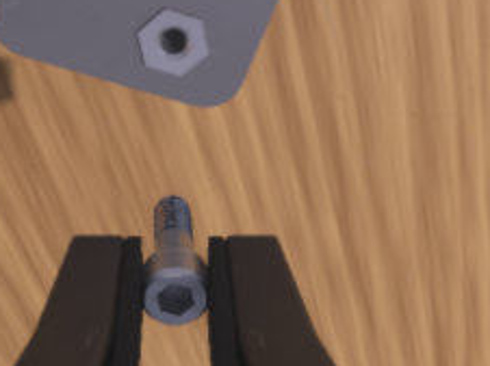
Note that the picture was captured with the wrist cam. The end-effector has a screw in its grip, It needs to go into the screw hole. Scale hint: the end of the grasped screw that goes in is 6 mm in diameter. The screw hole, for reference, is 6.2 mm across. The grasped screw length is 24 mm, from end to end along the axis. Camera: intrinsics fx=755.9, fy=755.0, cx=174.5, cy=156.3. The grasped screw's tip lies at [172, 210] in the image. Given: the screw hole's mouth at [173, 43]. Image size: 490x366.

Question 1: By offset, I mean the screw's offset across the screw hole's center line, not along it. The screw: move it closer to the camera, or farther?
Closer

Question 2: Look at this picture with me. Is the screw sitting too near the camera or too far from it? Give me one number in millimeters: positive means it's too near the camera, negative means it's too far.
-2.3 mm

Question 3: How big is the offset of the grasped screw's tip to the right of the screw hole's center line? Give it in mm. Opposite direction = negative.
0.0

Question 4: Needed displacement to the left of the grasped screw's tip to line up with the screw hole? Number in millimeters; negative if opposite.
0.0

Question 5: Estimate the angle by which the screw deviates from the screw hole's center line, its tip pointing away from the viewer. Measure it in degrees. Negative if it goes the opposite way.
8.9
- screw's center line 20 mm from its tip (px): [174, 280]
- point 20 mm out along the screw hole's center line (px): [173, 85]
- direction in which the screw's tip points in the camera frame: [-0.02, -0.41, 0.91]
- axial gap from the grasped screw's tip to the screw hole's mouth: 58.5 mm
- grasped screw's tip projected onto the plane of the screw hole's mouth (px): [173, 52]
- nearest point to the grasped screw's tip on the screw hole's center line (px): [172, 199]
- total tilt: 9.0°
